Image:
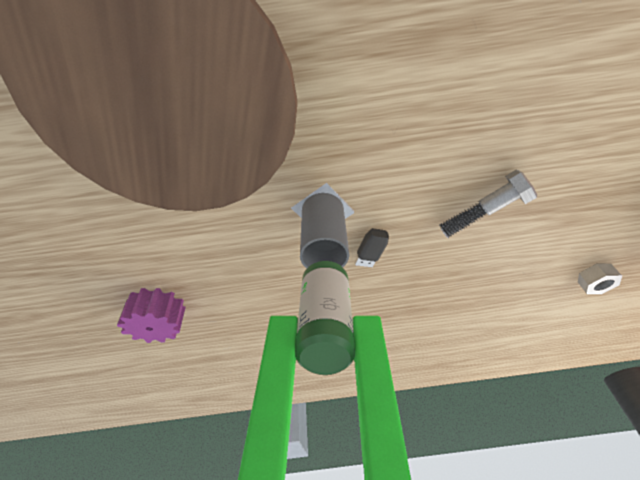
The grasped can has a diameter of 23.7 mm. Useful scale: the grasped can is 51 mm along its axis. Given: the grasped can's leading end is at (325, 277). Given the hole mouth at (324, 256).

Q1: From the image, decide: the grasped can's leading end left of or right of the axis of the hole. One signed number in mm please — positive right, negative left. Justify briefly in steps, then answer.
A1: Leading end at (325, 277), hole at (324, 256)
Gap along the axis ≈ 15.7 mm
Pushed straight in, it lands at (324, 256)
Its miss has a component of 0.1 px left
Scale that way ≈ 1.81 px/mm
Offset = 0.1 / 1.81 = 0.1 mm
Answer: -0.1
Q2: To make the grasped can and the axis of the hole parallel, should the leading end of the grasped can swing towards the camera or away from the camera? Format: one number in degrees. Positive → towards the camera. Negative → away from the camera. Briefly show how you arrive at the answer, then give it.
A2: If it were straight, the grasped can would be seen about 47° from end-on
It's seen about 38° from end-on
Its back end leans 47 - 38 = 9° towards the camera, so its leading end points away from the camera
Answer: 9
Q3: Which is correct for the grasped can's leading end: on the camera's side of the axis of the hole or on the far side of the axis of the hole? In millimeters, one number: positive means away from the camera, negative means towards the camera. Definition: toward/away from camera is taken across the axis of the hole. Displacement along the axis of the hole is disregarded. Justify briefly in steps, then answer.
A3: Leading end at (325, 277), hole at (324, 256)
Gap along the axis ≈ 15.7 mm
Pushed straight in, it lands at (324, 256)
Its miss has a component of 0.3 px towards the camera
Scale that way ≈ 1.32 px/mm
Offset = 0.3 / 1.32 = 0.2 mm
Answer: -0.2
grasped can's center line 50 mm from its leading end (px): (325, 357)
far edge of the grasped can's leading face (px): (325, 291)
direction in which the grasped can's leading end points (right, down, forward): [0.00, -0.54, 0.84]
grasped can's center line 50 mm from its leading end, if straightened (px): (328, 368)
